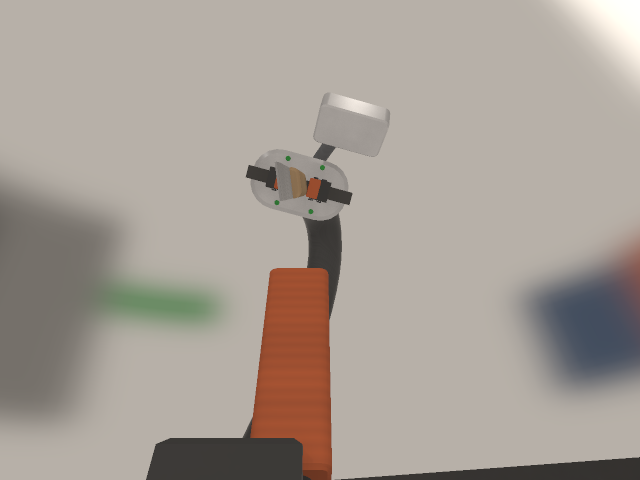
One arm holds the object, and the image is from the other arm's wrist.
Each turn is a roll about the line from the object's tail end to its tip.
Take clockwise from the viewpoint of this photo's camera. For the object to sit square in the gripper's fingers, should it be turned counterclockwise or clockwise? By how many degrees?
clockwise, 22°
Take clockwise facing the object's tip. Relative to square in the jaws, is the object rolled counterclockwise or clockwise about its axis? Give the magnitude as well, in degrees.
counterclockwise, 22°
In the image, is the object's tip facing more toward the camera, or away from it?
toward
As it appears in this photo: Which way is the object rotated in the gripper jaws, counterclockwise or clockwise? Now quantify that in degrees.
counterclockwise, 22°
